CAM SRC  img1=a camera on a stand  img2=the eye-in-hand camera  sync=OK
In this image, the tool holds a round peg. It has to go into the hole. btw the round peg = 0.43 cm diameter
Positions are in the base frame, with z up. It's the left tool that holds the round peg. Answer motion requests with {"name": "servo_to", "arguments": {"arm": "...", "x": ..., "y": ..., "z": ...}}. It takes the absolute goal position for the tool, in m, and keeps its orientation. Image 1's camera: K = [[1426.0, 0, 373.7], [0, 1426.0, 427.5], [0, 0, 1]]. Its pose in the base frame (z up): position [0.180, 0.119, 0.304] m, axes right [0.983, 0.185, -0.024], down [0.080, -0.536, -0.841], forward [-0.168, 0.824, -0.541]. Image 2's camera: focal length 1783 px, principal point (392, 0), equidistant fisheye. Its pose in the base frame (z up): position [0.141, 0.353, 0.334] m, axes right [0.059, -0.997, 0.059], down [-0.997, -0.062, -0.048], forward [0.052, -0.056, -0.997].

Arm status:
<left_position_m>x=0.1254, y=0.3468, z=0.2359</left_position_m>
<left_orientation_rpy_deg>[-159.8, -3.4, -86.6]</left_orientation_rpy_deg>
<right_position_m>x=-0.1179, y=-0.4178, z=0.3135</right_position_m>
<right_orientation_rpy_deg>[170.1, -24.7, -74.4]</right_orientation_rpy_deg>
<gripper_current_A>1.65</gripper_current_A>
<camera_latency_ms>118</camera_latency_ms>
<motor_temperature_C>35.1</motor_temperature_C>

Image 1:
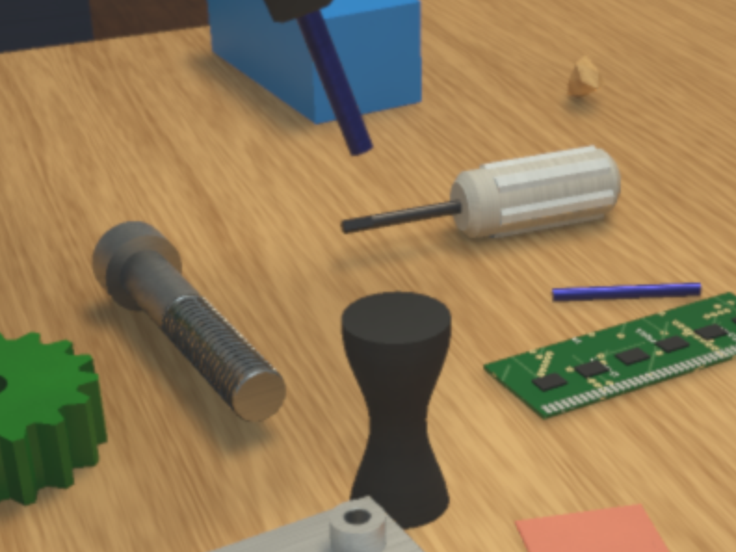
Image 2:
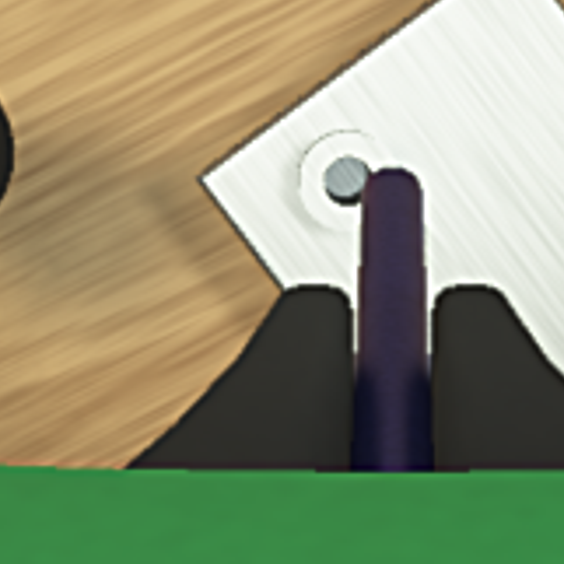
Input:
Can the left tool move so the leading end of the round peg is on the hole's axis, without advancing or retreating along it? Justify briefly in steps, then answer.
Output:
Now at x=0.1254, y=0.3468, z=0.2359
Move by x=-0.0033, y=0.0001, z=0.0000
x: 0.1254 - 0.0033 = 0.1221
y: 0.3468 + 0.0001 = 0.3469
z: 0.2359 + 0.0000 = 0.2359
=> {"name": "servo_to", "arguments": {"arm": "left", "x": 0.1221, "y": 0.3469, "z": 0.2359}}

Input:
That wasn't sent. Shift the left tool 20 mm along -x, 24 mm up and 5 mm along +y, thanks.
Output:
{"name": "servo_to", "arguments": {"arm": "left", "x": 0.1054, "y": 0.3518, "z": 0.2599}}

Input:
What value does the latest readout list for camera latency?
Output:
118 ms
